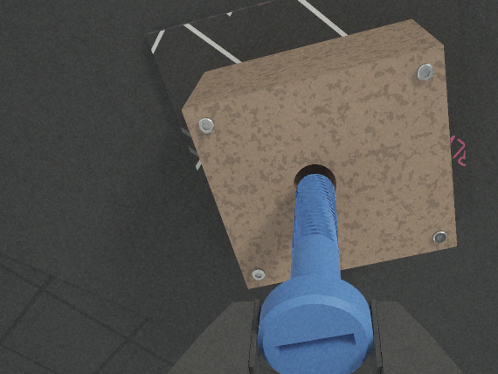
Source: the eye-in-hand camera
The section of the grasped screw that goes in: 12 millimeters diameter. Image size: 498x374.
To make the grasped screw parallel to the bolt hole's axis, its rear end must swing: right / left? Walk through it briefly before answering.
Tip at (315, 191)
50 mm back along its center line: (315, 286)
If it were straight, that would be at (322, 284)
The difference has a component of 6.8 px left
At about 4.43 px/mm, that's 6.8 / 4.43 = 1.5 mm
Its rear end leans asin(1.5 / 50) = 2° that way, so its tip points right
=> Right
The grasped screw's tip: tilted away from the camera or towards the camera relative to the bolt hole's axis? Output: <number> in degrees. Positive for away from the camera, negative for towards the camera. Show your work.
Tip at (315, 191)
50 mm back along its center line: (315, 286)
If it were straight, that would be at (322, 284)
The difference has a component of 1.1 px away from the camera
At about 3.65 px/mm, that's 1.1 / 3.65 = 0.3 mm
Its rear end leans asin(0.3 / 50) = 0° that way
=> 0
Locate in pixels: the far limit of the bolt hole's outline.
(316, 204)
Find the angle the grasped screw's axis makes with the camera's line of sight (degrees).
25°
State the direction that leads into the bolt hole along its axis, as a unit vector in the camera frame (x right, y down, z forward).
[-0.03, -0.60, 0.80]
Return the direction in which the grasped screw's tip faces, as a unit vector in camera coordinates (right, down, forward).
[0.00, -0.60, 0.80]
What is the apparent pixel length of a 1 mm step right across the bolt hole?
3.2
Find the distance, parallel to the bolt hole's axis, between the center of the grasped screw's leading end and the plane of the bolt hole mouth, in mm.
3.5 mm
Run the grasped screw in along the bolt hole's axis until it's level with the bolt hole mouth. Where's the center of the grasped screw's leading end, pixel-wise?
(315, 186)
